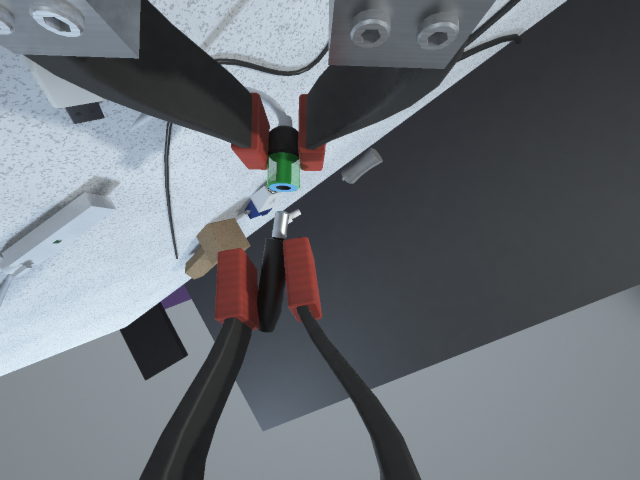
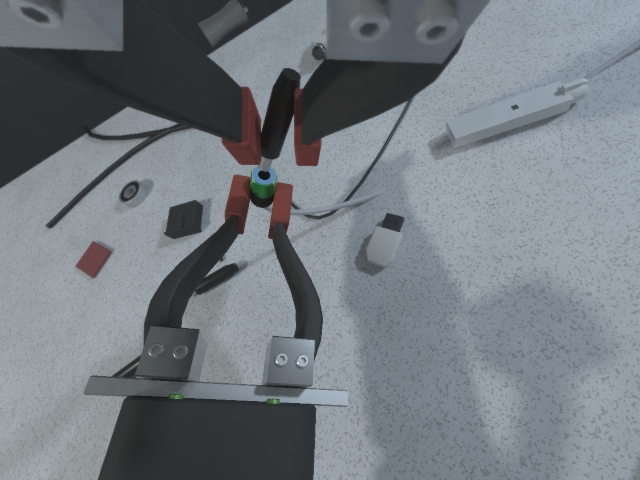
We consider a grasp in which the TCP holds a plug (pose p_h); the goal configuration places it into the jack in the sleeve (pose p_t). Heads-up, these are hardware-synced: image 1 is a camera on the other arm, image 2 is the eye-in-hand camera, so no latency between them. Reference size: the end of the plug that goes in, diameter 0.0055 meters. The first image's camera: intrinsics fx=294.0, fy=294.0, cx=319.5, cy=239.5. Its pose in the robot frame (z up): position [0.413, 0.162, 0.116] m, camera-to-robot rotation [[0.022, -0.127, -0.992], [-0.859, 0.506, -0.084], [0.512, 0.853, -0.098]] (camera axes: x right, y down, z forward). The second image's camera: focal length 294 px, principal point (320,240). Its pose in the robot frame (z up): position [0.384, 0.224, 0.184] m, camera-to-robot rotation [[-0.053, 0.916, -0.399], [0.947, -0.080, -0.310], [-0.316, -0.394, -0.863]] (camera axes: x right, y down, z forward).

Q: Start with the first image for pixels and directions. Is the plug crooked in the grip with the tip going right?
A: yes

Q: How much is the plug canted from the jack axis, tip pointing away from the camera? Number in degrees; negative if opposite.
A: -9

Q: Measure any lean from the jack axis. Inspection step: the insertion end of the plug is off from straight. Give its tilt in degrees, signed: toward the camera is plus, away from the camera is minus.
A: 9°

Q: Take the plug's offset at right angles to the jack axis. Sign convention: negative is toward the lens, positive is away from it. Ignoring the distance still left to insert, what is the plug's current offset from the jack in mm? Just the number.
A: -3.7

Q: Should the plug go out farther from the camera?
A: Yes

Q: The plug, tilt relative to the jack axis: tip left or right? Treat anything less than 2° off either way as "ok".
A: right

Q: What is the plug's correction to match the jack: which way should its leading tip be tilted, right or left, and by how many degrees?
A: Left, 6 degrees

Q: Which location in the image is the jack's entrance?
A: (283,187)

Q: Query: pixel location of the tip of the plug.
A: (282,211)

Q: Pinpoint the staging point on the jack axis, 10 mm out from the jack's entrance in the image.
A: (282,212)

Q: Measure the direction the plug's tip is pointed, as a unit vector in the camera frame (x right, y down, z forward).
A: [0.14, -0.99, -0.02]

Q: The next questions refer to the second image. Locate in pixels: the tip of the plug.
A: (263,168)

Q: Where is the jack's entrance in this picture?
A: (264,174)

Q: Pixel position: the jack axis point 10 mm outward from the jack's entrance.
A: (265,162)

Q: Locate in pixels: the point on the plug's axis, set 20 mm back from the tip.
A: (273,134)

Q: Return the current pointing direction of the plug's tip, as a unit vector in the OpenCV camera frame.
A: [-0.36, 0.49, 0.80]

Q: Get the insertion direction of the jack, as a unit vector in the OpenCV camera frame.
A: [-0.23, 0.38, 0.90]

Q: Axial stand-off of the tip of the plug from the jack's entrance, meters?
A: 0.0107 m

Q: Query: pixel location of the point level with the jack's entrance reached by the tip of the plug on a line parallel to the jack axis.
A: (262,180)

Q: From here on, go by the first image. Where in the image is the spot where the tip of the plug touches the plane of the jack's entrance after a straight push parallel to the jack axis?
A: (283,184)
